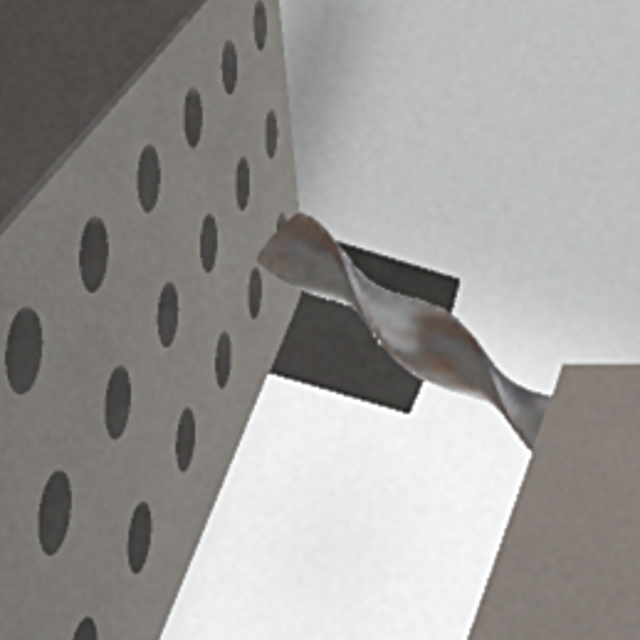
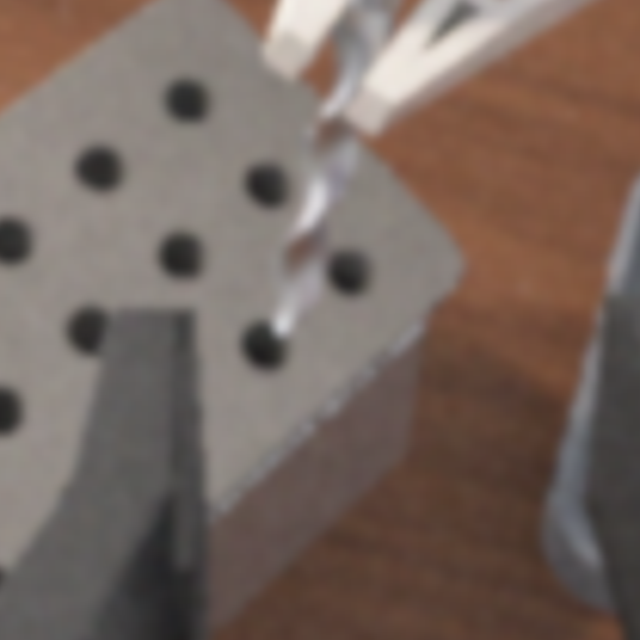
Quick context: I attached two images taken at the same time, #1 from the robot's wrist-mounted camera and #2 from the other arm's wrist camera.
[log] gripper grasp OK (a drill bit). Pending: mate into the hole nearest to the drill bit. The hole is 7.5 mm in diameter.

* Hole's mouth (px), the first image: (94, 254)
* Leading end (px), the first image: (279, 236)
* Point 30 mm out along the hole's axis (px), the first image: (398, 254)
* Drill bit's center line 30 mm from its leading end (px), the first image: (522, 407)
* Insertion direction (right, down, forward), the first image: [-1.00, 0.00, 0.00]
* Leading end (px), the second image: (286, 320)
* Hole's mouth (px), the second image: (266, 345)
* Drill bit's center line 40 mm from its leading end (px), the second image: (358, 45)
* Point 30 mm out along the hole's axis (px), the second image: (322, 272)
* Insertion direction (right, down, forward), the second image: [-0.22, 0.20, 0.96]
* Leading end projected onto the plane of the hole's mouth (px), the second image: (255, 360)
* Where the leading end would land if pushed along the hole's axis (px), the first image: (102, 236)
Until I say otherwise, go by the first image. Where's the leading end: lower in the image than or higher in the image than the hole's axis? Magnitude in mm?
Higher, 1.7 mm
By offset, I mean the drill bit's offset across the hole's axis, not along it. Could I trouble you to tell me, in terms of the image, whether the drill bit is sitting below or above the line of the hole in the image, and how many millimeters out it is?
Above, 1.7 mm
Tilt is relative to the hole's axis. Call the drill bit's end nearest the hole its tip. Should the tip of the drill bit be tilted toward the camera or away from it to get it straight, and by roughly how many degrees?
Toward the camera, 11°
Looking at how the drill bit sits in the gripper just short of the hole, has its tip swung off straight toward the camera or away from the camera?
Its tip has swung 11° away from the camera.
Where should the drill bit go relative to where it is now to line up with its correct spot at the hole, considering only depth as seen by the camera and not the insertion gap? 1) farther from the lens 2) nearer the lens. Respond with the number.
2
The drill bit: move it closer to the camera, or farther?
Closer
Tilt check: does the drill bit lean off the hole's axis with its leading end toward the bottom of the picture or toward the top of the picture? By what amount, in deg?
Up, 33°
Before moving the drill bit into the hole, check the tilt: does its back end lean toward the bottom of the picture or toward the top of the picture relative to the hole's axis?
Down
